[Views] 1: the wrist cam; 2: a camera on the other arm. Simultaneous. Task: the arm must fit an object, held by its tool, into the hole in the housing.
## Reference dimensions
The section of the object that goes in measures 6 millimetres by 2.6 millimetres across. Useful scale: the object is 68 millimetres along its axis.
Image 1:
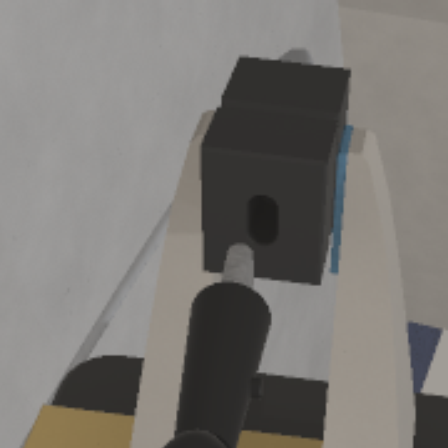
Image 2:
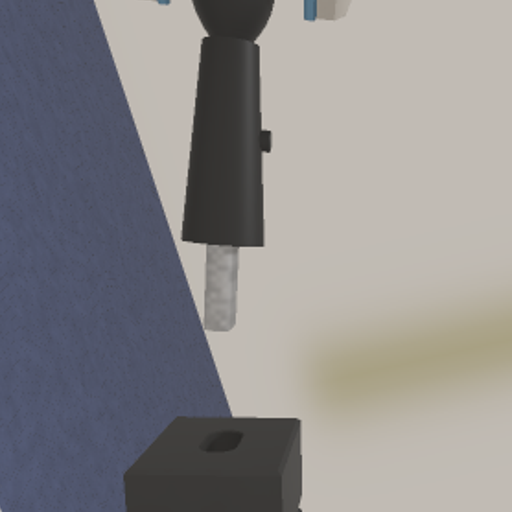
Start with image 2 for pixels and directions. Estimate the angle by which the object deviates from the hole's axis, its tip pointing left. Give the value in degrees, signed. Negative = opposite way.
4

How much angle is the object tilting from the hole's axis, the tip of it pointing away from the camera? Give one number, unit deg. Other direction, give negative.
0

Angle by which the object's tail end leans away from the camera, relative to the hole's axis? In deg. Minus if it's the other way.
0

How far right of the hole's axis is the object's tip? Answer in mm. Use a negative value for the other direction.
0.3

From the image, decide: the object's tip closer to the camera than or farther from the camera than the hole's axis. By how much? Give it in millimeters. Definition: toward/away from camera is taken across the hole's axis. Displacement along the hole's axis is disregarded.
farther, 2.2 mm

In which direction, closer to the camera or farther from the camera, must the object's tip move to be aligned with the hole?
closer
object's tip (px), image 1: (241, 265)
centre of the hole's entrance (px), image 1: (262, 220)
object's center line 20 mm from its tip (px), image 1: (213, 403)
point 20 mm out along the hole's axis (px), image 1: (225, 338)
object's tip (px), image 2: (220, 326)
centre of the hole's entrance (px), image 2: (221, 440)
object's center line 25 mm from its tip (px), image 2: (230, 55)
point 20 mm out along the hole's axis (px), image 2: (213, 237)
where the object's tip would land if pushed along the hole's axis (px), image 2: (224, 434)
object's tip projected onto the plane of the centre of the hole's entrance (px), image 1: (260, 205)
